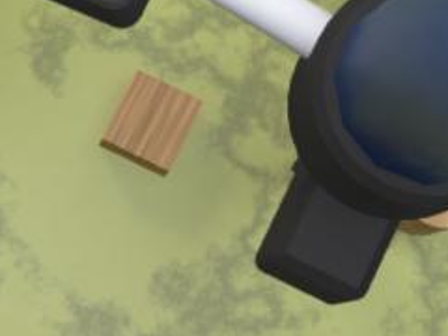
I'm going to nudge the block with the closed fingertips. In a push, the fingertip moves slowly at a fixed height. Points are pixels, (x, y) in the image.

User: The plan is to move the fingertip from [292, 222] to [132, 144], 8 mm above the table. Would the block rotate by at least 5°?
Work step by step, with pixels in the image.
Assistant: In the image, it goes mostly left.
The center of mass is at [150, 123].
The push's line passes below the center of mass.
Pushing left, below the center of mass, turns it clockwise.
Answer: Yes
